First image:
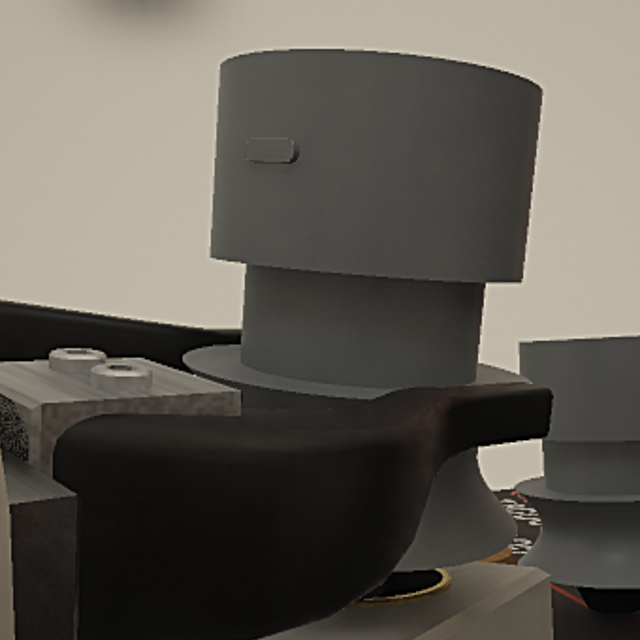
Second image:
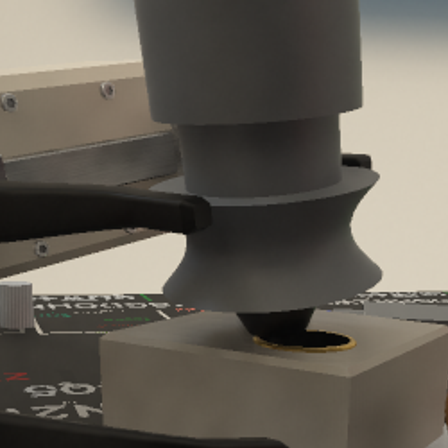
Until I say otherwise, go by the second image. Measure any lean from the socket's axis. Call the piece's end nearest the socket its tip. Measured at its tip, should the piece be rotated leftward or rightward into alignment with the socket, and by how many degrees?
Leftward, 6°
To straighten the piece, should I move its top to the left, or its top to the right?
Top to the right
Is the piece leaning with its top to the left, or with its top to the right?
Top to the left
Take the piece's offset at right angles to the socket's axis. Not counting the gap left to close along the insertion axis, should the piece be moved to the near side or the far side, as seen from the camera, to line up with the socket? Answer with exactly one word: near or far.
near
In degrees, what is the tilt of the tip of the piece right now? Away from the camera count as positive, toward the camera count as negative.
+8°
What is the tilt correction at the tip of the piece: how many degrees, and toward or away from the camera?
8° toward the camera
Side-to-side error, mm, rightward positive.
-7.5 mm
